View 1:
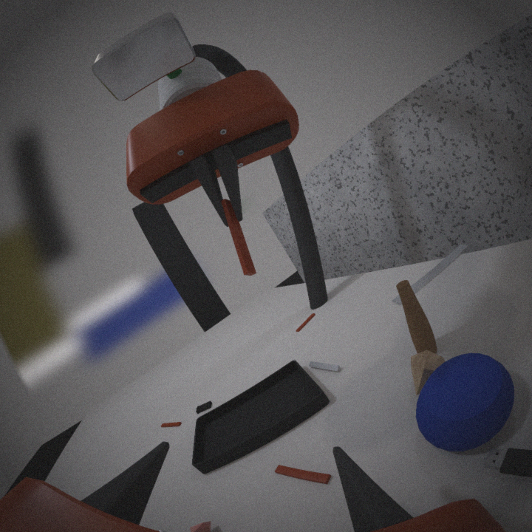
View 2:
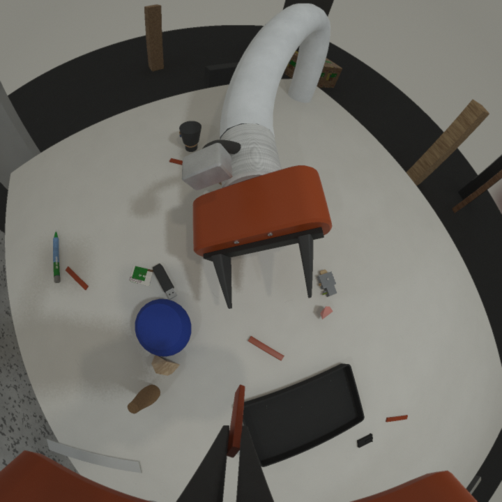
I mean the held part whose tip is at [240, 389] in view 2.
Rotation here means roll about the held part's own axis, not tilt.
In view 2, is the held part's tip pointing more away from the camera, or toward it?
Away
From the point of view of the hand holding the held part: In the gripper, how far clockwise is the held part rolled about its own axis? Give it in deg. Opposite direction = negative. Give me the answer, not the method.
25.0
